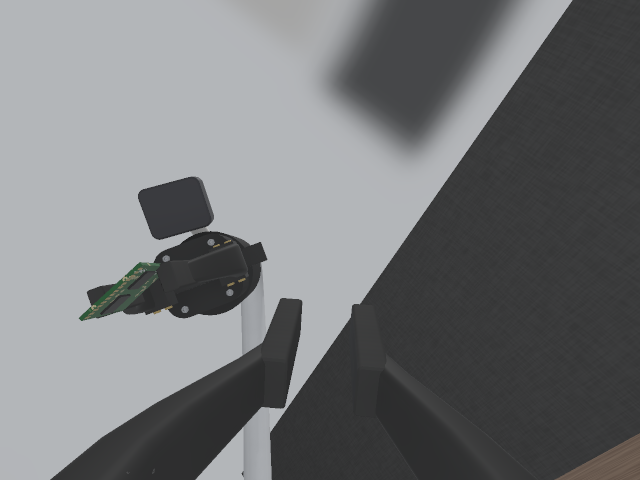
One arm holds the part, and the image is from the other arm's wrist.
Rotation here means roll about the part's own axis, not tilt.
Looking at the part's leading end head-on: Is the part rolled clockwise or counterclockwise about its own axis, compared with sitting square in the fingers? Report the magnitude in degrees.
24 degrees counterclockwise
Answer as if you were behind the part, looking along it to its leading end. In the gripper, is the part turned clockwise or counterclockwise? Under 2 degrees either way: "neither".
Clockwise
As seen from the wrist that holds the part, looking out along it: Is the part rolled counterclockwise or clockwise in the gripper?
Clockwise
